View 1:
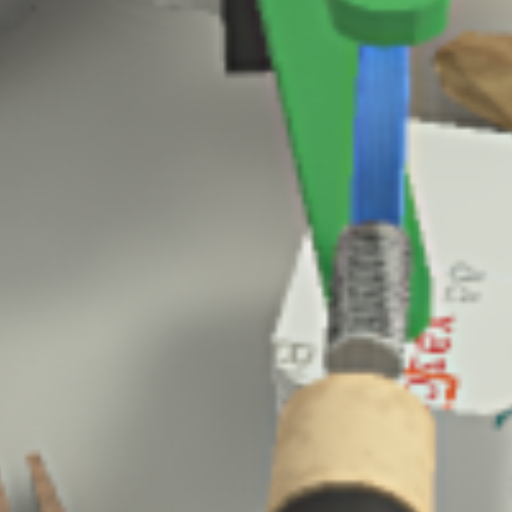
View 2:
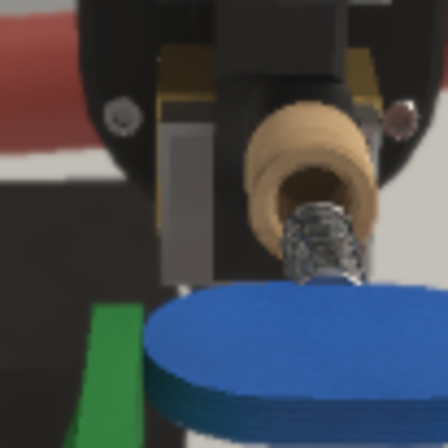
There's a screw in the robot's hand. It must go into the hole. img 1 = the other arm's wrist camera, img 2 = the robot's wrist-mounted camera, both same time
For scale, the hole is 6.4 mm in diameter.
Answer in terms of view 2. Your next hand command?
It's lined up and straight, so guide it straight in.
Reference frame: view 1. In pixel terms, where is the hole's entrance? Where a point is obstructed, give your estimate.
[356, 429]
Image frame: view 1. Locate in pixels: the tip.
[363, 366]
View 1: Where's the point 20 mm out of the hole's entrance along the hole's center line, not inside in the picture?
[373, 253]
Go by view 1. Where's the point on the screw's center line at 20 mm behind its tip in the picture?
[378, 201]
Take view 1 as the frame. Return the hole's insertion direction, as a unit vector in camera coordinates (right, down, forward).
[-0.08, 0.74, -0.67]
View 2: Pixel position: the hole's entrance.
[313, 206]
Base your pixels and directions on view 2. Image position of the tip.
[318, 236]
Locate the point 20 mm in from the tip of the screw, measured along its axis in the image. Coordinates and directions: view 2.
[333, 343]
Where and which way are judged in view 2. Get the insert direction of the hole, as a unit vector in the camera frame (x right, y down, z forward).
[-0.02, -0.45, 0.89]
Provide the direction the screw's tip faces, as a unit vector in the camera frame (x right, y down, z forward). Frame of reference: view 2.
[-0.02, -0.45, 0.89]
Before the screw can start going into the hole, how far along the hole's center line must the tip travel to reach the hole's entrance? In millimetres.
6.7 mm
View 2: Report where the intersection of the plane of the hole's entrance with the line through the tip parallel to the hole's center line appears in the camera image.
[313, 206]
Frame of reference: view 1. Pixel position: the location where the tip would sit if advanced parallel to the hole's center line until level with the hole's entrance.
[357, 429]
